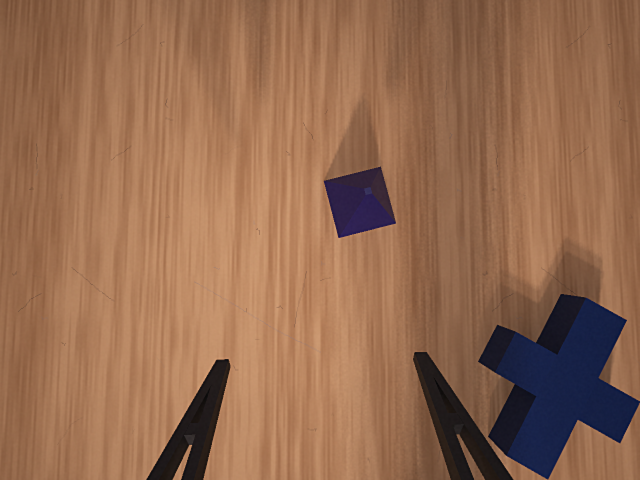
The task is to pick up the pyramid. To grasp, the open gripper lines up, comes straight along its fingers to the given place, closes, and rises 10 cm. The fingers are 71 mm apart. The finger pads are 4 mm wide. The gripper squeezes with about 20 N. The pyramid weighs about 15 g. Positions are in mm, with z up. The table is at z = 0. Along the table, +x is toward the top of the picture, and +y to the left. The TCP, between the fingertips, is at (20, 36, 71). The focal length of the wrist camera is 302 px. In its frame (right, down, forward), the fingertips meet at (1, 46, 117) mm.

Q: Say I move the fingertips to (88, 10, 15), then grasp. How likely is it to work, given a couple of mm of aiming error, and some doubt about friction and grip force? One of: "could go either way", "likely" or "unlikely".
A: could go either way

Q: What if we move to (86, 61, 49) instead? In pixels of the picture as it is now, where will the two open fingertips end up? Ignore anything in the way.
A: (191, 201) and (342, 196)

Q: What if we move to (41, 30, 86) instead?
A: (236, 315) and (445, 307)

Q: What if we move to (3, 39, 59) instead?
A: (230, 394) and (399, 387)

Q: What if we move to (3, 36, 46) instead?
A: (244, 382) and (397, 376)
